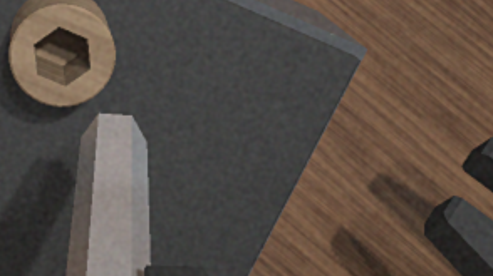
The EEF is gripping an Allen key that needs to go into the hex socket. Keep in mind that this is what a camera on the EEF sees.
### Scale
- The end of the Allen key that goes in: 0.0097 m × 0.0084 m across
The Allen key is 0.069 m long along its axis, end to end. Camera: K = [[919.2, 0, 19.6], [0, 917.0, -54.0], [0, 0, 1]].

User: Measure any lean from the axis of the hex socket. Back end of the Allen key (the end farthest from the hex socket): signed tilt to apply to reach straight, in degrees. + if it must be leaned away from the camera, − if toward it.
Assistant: -6°
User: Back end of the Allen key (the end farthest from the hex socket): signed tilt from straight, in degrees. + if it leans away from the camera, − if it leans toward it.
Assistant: 6°
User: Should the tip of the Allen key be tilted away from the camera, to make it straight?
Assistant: Yes
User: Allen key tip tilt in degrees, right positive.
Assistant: 8
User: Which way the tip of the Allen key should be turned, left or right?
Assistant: It should be turned to the left.
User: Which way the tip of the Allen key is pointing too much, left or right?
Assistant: It points too much to the right.
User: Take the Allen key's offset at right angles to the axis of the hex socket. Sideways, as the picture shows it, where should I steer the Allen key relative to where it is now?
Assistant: Further left
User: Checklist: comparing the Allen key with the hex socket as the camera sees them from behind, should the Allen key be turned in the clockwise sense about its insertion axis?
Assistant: Yes
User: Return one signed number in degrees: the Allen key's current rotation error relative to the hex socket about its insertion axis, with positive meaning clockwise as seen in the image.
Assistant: -22
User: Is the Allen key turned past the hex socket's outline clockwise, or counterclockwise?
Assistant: counterclockwise
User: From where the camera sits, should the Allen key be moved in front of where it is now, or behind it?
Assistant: in front
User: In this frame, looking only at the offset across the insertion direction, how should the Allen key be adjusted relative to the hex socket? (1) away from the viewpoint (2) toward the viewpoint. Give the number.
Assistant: 2
